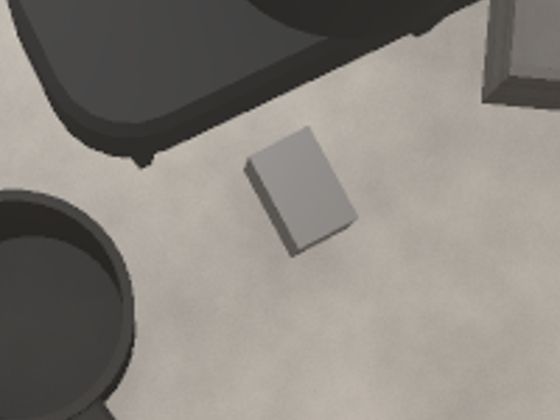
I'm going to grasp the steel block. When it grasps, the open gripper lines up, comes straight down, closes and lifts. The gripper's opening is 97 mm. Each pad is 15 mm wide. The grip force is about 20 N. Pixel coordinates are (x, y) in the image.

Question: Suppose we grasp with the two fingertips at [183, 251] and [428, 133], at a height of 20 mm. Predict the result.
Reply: It's held firmly, and lifts cleanly.
